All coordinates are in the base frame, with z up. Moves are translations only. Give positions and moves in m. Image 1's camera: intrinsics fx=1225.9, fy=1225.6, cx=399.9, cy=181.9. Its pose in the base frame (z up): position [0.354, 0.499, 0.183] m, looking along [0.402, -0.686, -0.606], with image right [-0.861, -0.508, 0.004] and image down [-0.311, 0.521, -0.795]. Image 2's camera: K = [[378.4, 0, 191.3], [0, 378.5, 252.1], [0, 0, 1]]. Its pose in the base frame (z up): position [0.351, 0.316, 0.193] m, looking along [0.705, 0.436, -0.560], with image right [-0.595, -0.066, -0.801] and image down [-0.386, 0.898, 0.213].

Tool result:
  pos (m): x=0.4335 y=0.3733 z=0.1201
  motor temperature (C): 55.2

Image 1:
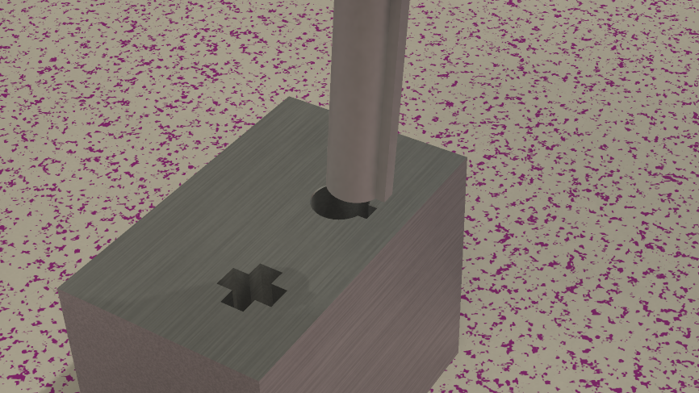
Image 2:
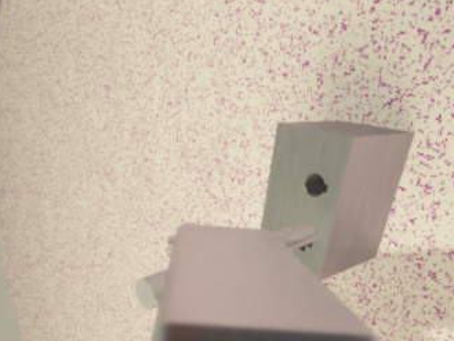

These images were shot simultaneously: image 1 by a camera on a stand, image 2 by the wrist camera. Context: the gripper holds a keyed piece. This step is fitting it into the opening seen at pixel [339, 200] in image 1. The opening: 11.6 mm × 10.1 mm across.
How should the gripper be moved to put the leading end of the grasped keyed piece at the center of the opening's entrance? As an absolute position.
x=0.4460 y=0.3591 z=0.1021
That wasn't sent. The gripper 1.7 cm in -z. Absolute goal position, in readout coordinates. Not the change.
x=0.4335 y=0.3733 z=0.1031
